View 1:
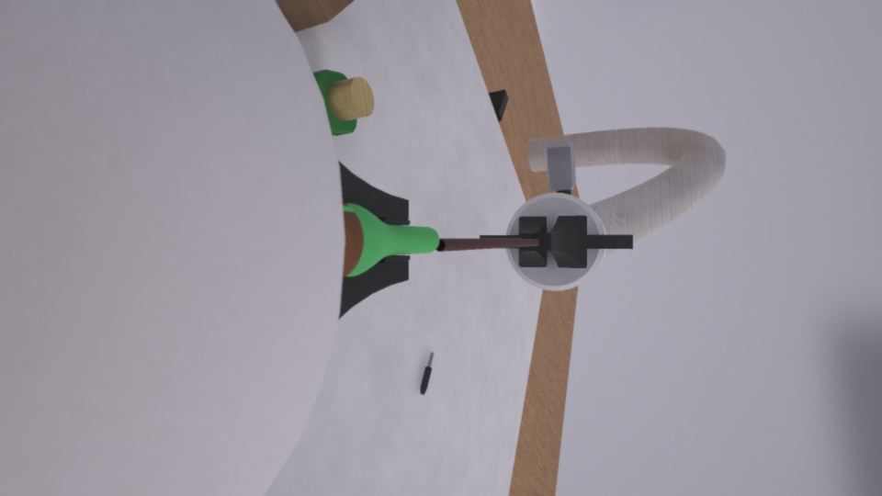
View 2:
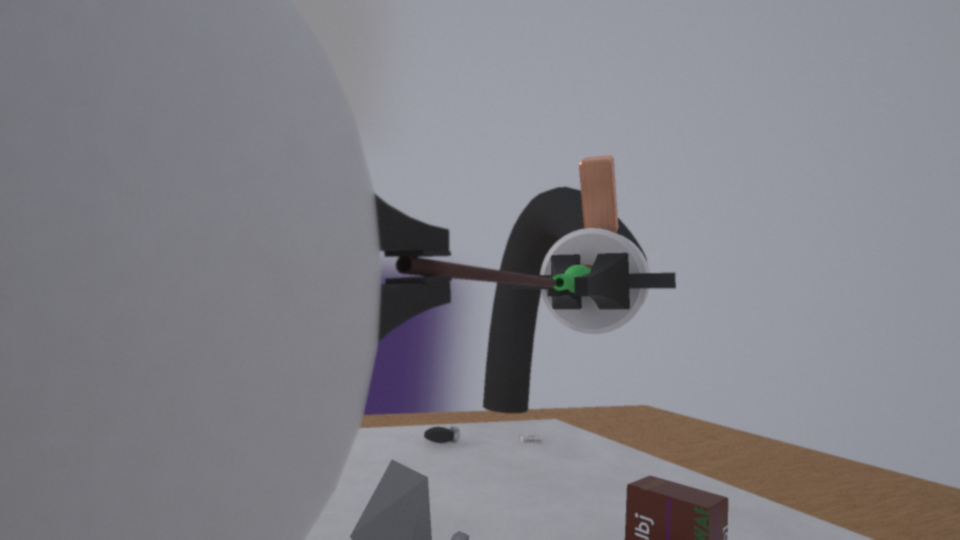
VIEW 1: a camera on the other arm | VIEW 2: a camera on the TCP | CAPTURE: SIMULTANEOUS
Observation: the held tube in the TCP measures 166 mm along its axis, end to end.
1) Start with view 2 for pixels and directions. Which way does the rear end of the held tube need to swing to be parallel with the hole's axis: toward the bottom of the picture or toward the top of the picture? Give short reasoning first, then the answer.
Leading end at (551, 282)
50 mm back along its center line: (526, 279)
If it were straight, that would be at (526, 287)
The difference has a component of 7.5 px toward the top of the picture
At about 2.15 px/mm, that's 7.5 / 2.15 = 3.5 mm
Its rear end leans asin(3.5 / 50) = 4° that way, so its leading end points toward the bottom of the picture
=> Down

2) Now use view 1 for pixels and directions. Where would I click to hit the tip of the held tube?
(439, 245)

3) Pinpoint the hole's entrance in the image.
(427, 240)

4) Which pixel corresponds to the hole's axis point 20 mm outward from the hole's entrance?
(447, 240)

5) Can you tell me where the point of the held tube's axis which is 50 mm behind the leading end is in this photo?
(484, 243)

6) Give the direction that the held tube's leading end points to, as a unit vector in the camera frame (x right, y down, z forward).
[-0.40, 0.00, -0.92]

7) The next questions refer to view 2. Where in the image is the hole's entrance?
(559, 282)

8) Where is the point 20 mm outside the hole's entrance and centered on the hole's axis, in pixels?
(551, 284)

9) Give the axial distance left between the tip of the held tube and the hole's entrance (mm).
11.4 mm

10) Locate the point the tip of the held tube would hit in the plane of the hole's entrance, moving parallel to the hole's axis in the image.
(556, 282)

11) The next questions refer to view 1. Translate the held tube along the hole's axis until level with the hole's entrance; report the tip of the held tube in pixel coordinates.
(428, 245)
